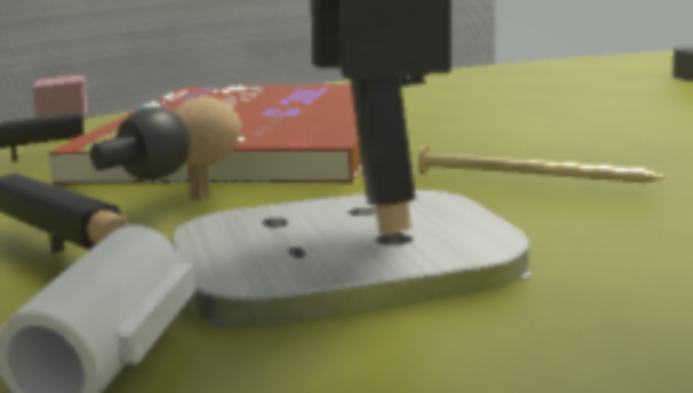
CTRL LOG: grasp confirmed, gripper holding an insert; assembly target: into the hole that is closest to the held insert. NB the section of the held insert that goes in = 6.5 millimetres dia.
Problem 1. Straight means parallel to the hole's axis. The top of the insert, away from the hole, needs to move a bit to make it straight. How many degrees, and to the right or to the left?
7° to the right
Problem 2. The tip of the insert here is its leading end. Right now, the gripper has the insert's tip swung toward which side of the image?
Right
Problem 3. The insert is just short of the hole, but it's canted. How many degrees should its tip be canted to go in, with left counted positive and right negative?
+7°
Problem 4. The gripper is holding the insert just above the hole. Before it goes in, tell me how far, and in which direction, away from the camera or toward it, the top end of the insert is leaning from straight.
9 degrees, away from the camera
